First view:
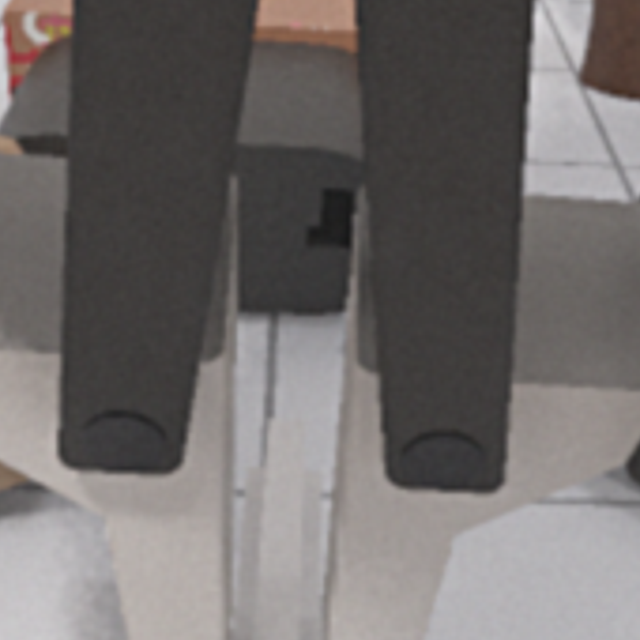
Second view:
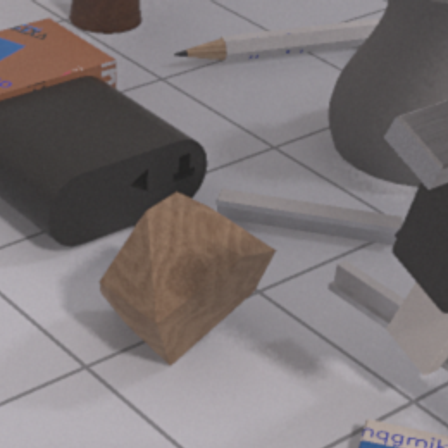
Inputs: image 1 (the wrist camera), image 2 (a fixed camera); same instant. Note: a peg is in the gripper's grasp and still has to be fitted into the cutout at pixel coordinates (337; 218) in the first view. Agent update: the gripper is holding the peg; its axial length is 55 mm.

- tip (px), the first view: (285, 451)
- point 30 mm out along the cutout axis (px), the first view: (337, 311)
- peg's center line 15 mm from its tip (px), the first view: (281, 535)
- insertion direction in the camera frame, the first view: [-0.06, -0.56, 0.83]
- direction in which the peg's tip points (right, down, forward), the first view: [-0.06, -0.56, 0.83]
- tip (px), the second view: (338, 273)
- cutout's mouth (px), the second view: (184, 166)
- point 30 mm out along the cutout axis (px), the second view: (250, 211)
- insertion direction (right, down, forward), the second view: [-0.62, -0.53, 0.59]
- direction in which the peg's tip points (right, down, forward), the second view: [-0.62, -0.53, 0.59]
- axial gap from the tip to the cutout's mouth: 71.1 mm
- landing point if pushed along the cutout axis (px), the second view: (171, 160)
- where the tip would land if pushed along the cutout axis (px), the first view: (298, 189)
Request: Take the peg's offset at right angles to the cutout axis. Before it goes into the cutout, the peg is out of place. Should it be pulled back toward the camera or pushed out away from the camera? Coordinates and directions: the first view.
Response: Pushed out
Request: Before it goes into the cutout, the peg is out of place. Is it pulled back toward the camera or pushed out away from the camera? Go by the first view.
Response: Pulled back
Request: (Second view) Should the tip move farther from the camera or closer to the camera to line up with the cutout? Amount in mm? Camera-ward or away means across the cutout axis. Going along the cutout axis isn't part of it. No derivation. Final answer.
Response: 6.3 mm farther
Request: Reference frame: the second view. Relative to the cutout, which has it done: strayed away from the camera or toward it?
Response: toward
